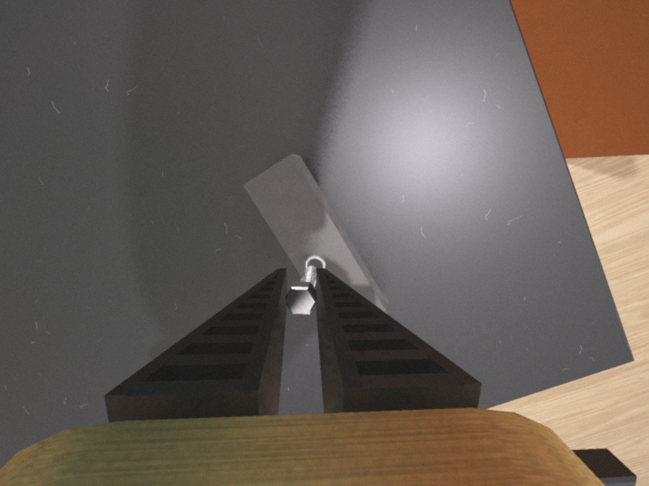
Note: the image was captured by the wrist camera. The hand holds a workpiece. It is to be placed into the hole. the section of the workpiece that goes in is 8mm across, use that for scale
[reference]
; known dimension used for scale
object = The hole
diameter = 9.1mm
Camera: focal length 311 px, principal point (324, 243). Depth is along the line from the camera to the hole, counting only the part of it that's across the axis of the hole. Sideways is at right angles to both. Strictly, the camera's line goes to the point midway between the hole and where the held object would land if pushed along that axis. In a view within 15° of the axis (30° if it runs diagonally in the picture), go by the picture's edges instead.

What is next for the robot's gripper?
It's lined up and straight, so push it straight in.
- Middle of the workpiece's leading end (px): (311, 272)
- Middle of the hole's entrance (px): (315, 266)
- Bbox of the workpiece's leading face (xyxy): [304, 265, 318, 279]
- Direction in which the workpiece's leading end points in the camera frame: [0.09, -0.23, 0.97]
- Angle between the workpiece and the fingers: 9°
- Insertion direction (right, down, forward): [0.09, -0.23, 0.97]
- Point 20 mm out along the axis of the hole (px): (310, 278)
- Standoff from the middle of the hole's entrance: 11.6 mm
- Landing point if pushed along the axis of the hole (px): (314, 266)
